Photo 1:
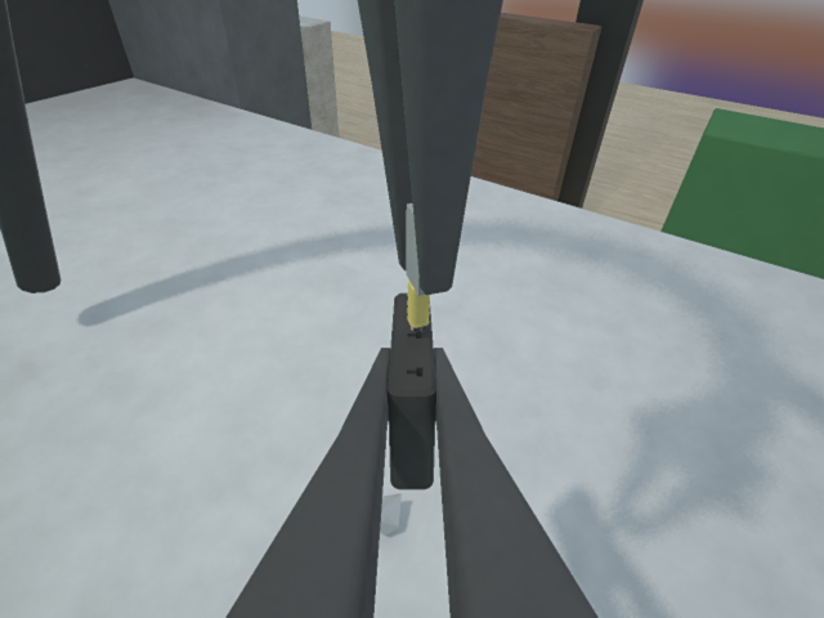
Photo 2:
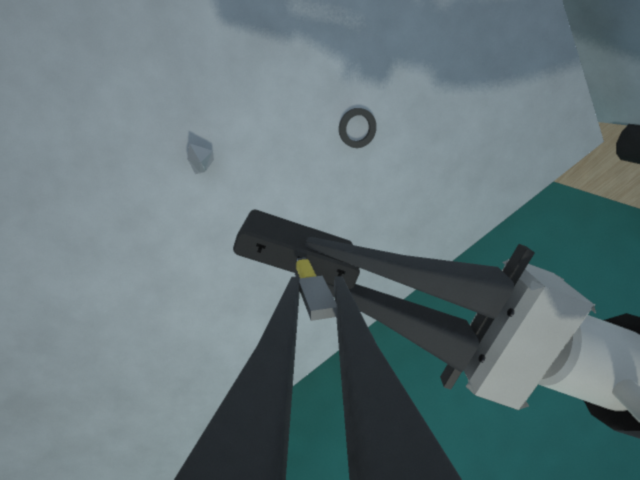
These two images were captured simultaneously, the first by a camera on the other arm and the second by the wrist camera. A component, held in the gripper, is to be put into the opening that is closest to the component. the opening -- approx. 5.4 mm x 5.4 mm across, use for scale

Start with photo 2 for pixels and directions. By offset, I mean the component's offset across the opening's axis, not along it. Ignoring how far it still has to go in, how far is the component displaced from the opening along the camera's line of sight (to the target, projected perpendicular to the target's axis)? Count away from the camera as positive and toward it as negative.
-1 mm
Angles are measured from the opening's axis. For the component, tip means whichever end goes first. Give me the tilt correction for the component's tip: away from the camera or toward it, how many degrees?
Away from the camera, 3°
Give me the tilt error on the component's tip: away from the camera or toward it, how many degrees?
Toward the camera, 3°
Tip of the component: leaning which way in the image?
Left
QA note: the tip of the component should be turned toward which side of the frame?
Right
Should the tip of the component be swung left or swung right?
It should be swung right.
